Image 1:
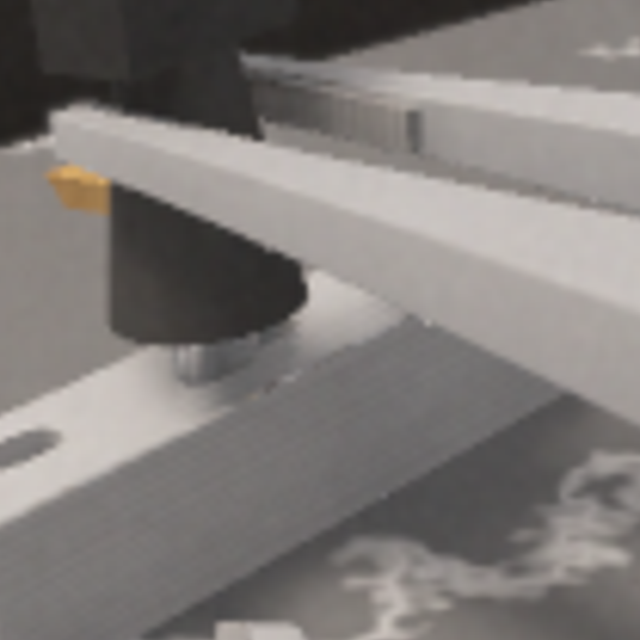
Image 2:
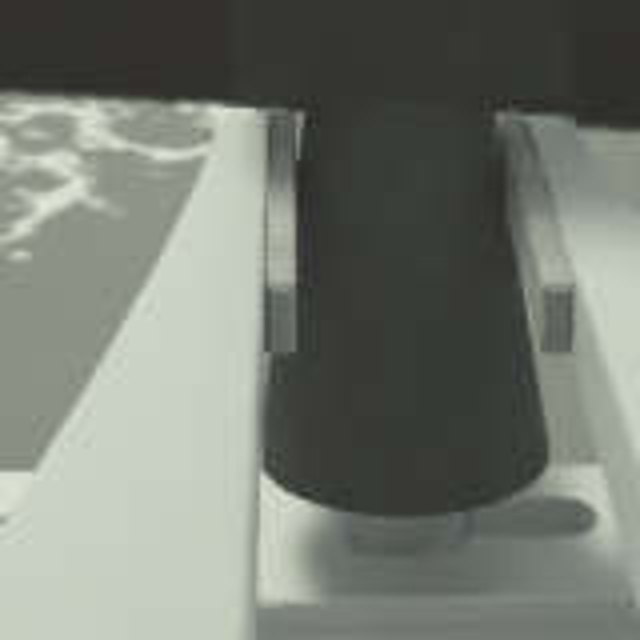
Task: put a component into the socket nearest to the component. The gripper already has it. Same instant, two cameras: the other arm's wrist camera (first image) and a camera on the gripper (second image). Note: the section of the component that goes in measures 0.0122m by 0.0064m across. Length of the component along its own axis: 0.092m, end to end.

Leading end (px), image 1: (216, 367)
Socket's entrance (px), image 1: (258, 334)
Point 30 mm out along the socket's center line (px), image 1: (239, 117)
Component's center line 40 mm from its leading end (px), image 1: (174, 66)
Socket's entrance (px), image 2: (529, 516)
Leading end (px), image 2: (404, 536)
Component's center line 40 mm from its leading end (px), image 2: (397, 106)
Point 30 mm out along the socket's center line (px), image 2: (533, 207)
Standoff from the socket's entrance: 0.3 mm
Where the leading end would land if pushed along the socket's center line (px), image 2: (404, 539)
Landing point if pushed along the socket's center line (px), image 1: (217, 369)
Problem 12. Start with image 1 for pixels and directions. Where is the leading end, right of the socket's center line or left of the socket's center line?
Left
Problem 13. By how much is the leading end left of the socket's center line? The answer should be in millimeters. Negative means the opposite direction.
5.8
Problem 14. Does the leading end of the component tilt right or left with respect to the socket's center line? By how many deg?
Right, 2 degrees
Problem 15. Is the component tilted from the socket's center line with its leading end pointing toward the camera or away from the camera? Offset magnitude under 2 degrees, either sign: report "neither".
neither
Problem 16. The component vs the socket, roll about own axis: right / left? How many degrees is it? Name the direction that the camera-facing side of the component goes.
0 degrees
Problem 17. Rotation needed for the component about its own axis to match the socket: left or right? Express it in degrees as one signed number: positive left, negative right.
0
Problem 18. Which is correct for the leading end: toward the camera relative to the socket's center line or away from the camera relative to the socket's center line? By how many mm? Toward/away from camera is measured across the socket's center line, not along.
Toward, 10.8 mm
